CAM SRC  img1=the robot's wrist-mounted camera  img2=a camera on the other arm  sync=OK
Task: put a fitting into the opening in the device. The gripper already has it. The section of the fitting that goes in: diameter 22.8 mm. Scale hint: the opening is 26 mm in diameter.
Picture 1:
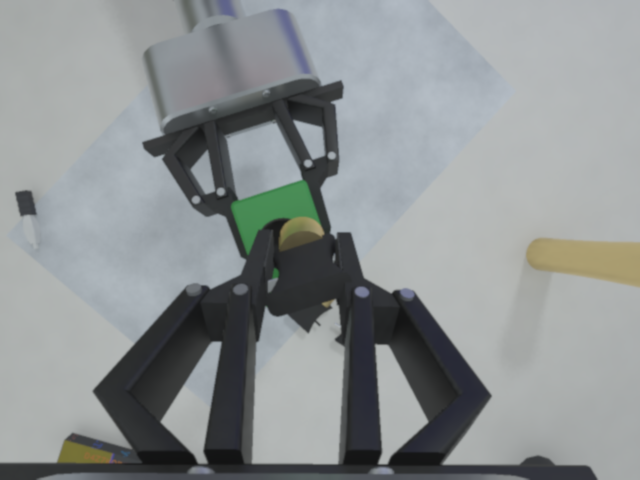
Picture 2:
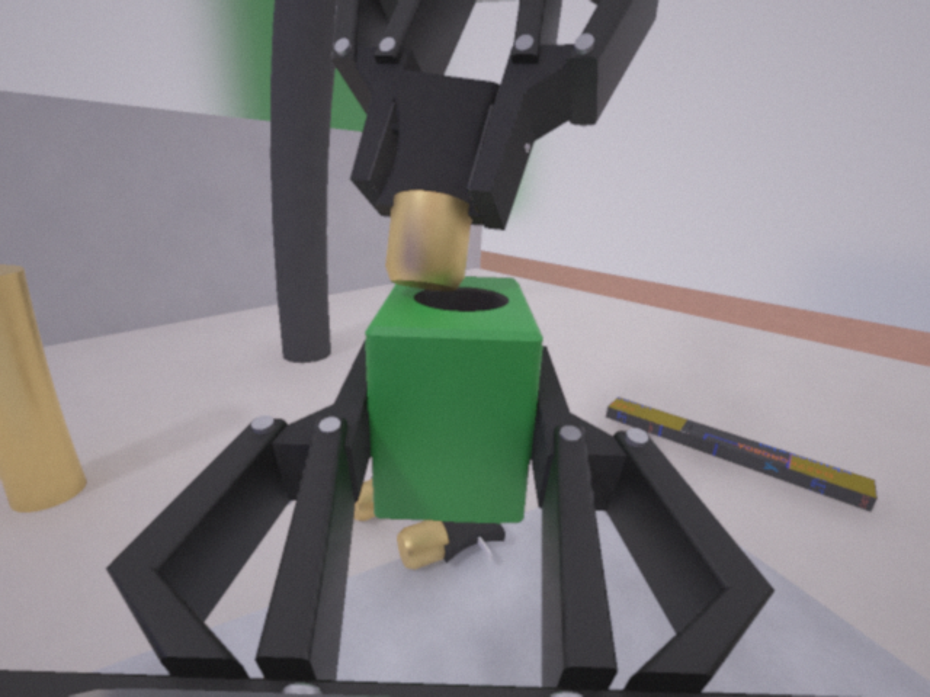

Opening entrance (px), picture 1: (283, 243)
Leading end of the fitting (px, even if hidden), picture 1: (301, 235)
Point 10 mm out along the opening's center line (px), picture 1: (282, 244)
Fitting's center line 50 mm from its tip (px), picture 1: (308, 284)
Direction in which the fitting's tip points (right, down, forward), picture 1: [-0.10, -0.39, 0.92]
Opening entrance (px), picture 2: (461, 297)
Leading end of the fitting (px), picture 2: (423, 285)
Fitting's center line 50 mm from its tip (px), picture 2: (443, 110)
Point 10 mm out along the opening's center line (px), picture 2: (462, 263)
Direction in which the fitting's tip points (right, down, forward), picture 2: [-0.11, 0.99, 0.01]
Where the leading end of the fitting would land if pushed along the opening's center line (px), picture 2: (423, 297)
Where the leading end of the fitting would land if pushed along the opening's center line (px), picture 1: (301, 234)

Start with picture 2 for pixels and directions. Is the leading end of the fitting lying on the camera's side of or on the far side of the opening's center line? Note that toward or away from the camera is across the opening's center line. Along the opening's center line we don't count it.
Camera's side

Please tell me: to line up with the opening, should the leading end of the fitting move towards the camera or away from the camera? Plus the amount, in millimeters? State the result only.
Away, 0.8 mm

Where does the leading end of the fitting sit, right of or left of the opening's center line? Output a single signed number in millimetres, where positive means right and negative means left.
-10.9

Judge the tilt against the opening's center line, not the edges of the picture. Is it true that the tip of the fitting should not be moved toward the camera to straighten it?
Yes

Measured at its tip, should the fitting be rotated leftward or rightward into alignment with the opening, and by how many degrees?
Rightward, 5°
